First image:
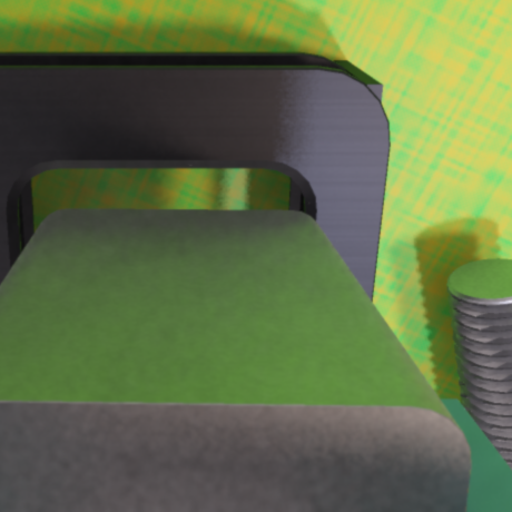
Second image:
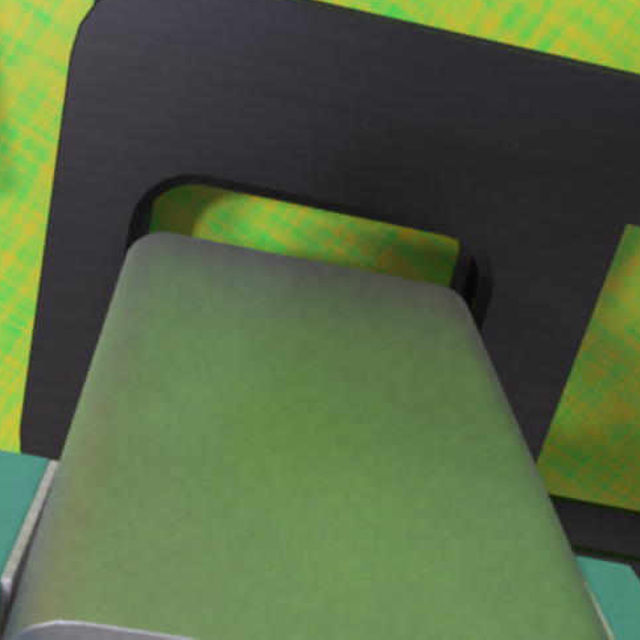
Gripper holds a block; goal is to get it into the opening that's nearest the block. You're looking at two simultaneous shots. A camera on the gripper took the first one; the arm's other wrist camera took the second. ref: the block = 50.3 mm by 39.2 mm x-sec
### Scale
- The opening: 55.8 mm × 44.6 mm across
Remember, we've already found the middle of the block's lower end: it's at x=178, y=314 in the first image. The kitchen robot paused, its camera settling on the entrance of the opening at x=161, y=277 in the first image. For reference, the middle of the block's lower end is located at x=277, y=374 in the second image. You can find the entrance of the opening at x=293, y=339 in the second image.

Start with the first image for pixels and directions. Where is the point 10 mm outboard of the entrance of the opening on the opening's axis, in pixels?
x=161, y=301

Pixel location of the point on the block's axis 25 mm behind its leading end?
x=179, y=378

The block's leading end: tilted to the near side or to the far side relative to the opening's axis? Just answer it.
Far side

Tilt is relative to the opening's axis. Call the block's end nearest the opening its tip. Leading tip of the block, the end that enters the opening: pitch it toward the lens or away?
Toward the lens

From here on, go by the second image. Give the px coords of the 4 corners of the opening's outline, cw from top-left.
x=150, y=176, x=495, y=248, x=419, y=481, x=107, y=423

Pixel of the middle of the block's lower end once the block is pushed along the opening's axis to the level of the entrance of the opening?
x=276, y=334

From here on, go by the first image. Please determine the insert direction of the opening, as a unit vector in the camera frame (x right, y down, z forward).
[0.00, -0.35, 0.94]

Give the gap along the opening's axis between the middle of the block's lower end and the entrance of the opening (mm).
14.7

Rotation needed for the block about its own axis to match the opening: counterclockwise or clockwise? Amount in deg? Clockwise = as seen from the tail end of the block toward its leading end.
0°

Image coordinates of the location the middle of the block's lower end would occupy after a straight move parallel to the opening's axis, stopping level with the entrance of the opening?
x=176, y=278

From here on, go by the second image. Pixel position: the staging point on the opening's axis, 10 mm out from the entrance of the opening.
x=295, y=365

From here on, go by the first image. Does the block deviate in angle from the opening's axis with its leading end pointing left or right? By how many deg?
1° right

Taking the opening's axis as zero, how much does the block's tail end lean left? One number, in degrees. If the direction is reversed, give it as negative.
1

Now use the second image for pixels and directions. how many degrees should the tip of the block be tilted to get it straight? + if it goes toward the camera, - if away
-6°
